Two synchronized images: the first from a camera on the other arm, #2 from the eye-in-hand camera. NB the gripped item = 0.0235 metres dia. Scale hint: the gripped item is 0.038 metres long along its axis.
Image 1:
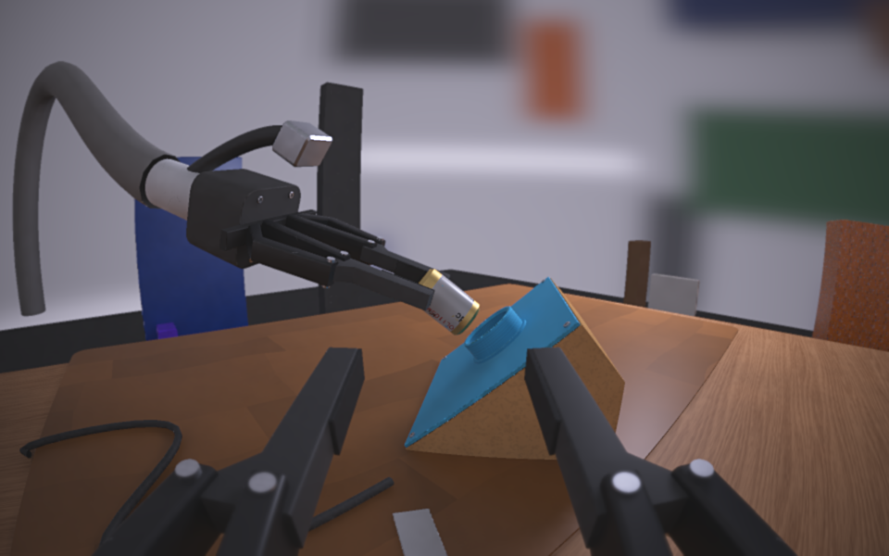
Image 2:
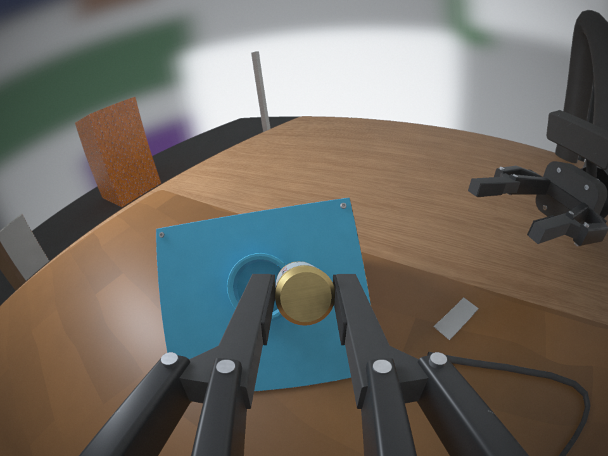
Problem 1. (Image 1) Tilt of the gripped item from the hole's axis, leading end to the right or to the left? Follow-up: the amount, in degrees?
Right, 11 degrees

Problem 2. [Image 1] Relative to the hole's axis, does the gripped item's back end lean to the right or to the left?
Left

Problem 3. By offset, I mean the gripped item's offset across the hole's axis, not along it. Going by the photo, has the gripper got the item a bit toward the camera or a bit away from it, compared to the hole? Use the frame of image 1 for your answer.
A bit toward the camera, 21.4 mm.
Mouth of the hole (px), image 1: (486, 325)
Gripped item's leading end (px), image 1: (469, 321)
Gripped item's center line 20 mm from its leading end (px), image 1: (442, 300)
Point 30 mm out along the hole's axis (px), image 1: (457, 290)
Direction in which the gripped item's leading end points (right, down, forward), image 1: [0.78, 0.62, 0.05]
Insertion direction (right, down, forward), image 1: [0.64, 0.76, 0.03]
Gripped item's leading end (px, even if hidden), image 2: (298, 283)
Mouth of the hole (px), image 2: (259, 286)
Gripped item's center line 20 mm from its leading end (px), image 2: (302, 289)
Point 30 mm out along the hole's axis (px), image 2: (249, 285)
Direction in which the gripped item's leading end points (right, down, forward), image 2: [-0.09, 0.07, 0.99]
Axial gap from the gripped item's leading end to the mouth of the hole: 12.7 mm
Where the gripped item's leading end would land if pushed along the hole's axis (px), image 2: (299, 284)
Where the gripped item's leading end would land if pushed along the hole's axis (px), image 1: (482, 337)

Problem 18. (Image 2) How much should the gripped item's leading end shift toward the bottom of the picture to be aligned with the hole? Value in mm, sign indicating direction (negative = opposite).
+1.7
